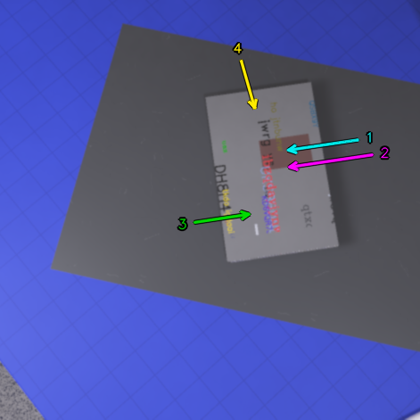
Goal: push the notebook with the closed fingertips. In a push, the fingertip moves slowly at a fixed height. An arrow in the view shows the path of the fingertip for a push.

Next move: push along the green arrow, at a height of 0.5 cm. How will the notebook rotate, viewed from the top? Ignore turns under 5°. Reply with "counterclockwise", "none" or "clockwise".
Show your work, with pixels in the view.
The push goes from (194, 222) to (248, 214).
In the view, it goes mostly right.
The center of mass is at (270, 171).
The push's line passes below the center of mass.
Pushing right, below the center of mass, turns it counterclockwise.
Answer: counterclockwise
